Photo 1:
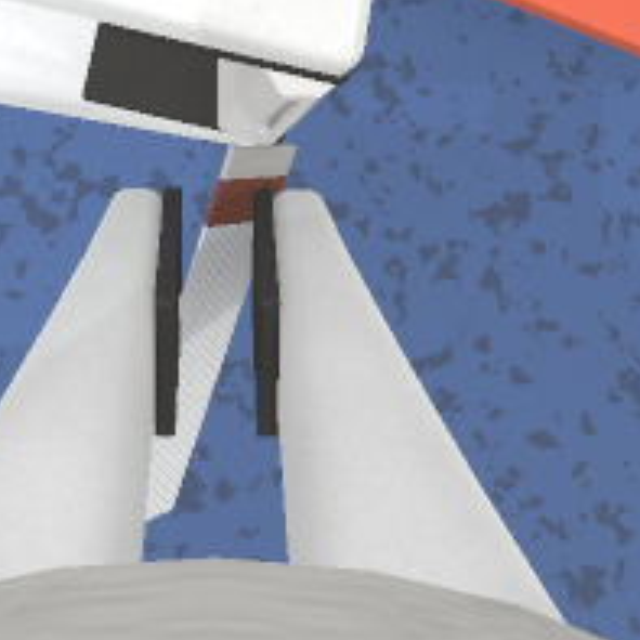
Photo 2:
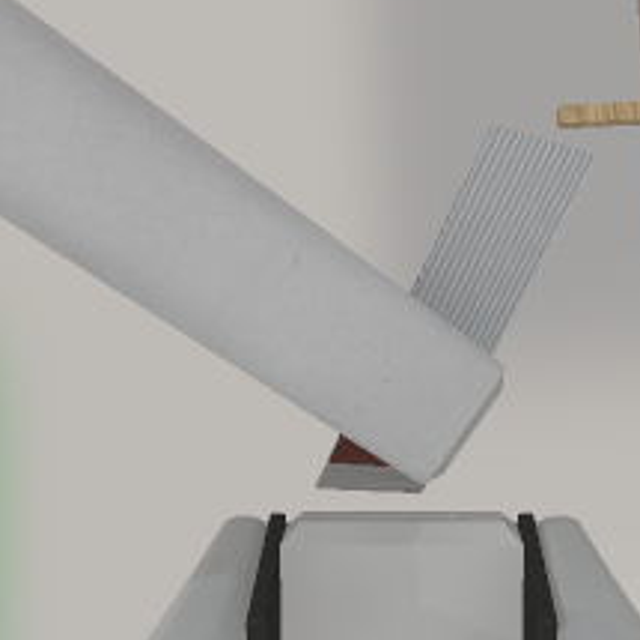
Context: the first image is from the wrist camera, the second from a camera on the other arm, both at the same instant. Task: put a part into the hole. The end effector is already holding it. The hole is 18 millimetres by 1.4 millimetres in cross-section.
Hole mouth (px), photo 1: (277, 117)
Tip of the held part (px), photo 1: (264, 146)
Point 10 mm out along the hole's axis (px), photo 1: (278, 196)
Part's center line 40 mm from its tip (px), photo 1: (163, 445)
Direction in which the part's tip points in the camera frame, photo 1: [0.31, -0.95, -0.08]
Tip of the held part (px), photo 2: (369, 489)
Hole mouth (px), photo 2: (390, 516)
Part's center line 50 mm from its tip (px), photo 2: (543, 147)
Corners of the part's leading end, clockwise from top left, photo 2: (315, 485), (418, 490), (421, 493), (317, 488)
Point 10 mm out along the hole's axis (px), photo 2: (390, 442)
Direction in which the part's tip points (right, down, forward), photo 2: [-0.42, 0.84, 0.34]
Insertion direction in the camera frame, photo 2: [0.00, 0.99, 0.11]
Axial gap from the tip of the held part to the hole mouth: 4.3 mm
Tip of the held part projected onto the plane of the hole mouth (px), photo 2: (370, 521)
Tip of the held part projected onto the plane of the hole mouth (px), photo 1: (264, 112)
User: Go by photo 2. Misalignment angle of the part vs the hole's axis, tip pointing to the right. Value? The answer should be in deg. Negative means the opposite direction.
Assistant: -24
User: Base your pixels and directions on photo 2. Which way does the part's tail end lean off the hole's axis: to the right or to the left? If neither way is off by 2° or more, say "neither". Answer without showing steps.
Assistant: Right
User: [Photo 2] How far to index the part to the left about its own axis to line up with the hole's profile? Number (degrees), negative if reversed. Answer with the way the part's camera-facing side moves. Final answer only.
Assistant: 36
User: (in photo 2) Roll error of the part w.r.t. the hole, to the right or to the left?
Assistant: Right
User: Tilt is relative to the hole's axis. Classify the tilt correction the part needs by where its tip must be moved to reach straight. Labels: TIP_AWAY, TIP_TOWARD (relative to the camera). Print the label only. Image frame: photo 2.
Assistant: TIP_TOWARD
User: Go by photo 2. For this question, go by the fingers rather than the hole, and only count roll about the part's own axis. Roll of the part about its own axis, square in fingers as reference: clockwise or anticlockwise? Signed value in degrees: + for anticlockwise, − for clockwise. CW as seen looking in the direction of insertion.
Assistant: 30
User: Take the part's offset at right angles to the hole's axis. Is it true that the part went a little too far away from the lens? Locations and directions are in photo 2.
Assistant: No
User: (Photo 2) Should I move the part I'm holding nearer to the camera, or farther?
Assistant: I should move it farther.
